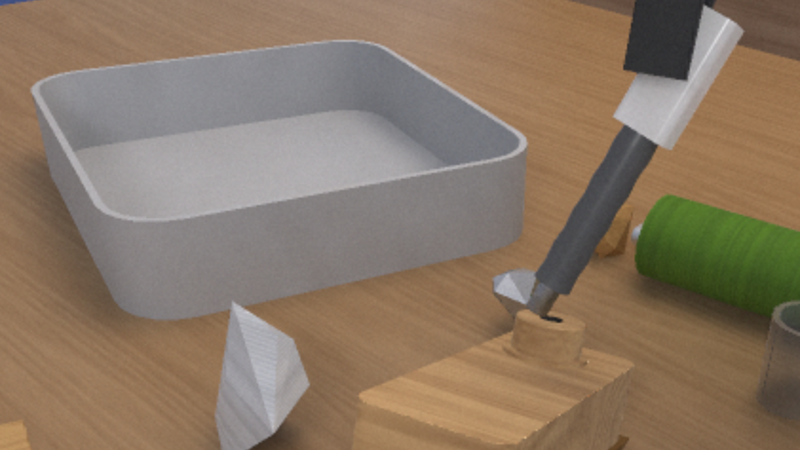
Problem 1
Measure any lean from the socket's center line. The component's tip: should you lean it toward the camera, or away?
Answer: toward

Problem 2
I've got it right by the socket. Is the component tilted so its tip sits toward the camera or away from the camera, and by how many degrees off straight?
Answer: Tip away from the camera, 2.6°

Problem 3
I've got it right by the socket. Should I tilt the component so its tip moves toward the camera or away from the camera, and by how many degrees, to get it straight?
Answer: Tip toward the camera, 2.6°

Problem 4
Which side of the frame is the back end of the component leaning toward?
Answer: Right

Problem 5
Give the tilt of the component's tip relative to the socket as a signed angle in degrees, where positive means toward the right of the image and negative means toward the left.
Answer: -19.6°

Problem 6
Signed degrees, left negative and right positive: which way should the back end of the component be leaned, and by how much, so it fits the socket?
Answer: -19.6°

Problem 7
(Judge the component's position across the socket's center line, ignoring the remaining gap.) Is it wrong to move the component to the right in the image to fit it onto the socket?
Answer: No

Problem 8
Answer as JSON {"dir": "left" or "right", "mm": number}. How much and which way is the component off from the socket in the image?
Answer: {"dir": "left", "mm": 4}

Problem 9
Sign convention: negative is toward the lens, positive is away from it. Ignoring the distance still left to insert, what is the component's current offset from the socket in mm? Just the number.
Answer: -17

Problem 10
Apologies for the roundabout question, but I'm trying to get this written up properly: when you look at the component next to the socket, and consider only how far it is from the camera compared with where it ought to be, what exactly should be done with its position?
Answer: Move it farther from the camera

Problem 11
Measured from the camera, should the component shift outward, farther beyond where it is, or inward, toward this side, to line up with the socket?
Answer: Outward
